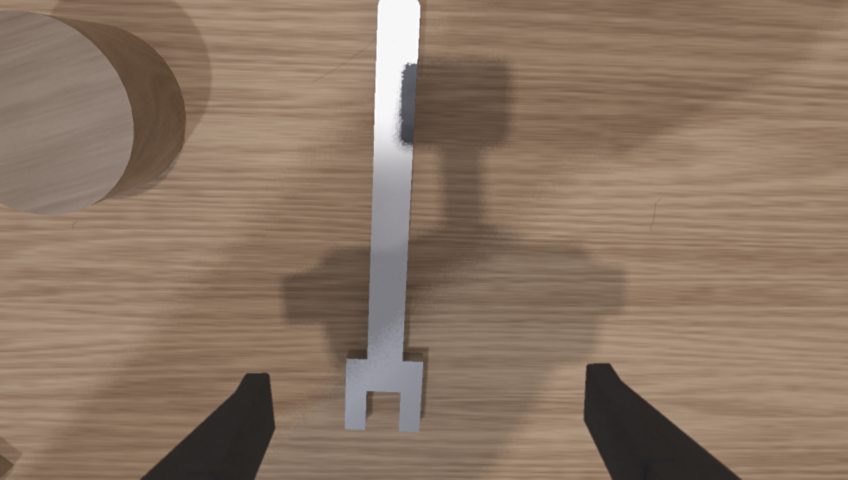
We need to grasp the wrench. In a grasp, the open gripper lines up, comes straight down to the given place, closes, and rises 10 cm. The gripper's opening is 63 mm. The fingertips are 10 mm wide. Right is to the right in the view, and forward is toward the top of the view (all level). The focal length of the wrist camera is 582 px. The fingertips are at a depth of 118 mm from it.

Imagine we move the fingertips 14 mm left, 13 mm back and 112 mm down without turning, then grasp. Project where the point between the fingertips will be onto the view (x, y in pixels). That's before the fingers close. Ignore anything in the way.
[388, 274]

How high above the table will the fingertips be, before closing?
5 mm

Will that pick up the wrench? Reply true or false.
true

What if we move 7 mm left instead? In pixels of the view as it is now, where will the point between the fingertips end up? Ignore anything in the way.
[391, 396]

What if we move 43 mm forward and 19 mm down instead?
[427, 170]

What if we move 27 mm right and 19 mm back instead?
[553, 476]

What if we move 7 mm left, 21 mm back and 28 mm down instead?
[399, 413]
